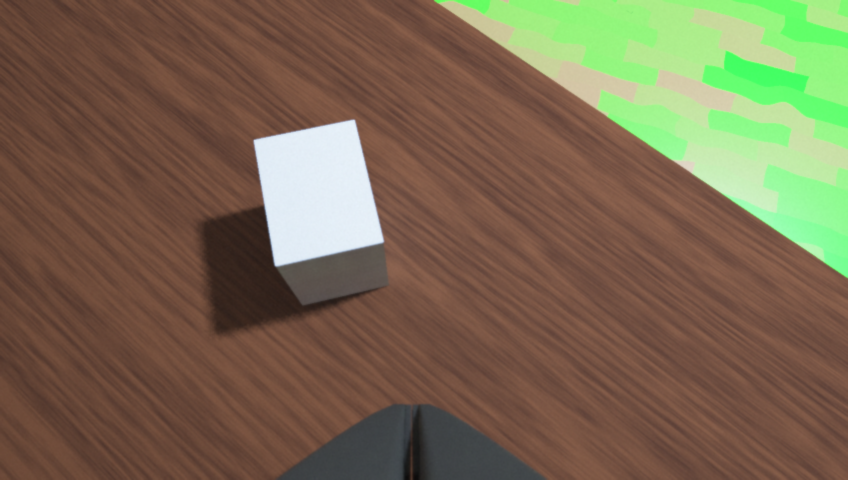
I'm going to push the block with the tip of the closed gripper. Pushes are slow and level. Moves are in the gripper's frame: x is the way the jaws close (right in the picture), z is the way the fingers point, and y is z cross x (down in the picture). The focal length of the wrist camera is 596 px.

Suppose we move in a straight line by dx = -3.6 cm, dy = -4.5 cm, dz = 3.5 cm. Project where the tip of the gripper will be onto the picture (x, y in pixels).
(290, 210)

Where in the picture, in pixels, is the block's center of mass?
(326, 218)

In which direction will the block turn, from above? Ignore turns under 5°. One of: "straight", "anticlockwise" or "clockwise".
clockwise

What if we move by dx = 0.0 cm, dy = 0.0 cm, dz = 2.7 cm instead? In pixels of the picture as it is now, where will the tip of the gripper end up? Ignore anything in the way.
(412, 362)

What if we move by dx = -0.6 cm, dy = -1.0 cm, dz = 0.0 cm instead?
(388, 380)

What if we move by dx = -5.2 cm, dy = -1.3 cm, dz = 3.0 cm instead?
(239, 319)

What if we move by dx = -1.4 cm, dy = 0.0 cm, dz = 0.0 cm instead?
(357, 412)

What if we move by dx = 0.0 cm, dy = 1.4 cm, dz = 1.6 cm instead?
(411, 424)

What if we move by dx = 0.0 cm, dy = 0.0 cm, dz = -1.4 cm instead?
(411, 445)
